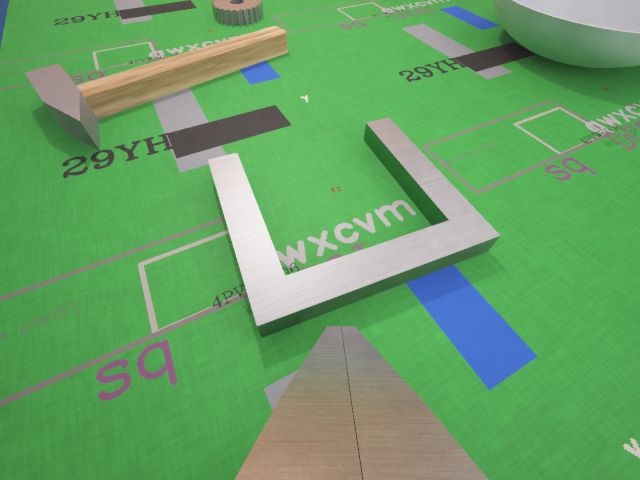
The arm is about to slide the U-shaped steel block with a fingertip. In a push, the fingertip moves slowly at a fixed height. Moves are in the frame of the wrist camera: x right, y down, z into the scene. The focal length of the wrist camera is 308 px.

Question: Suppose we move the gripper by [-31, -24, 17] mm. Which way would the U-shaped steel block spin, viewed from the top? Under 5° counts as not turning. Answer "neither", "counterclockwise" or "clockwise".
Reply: clockwise
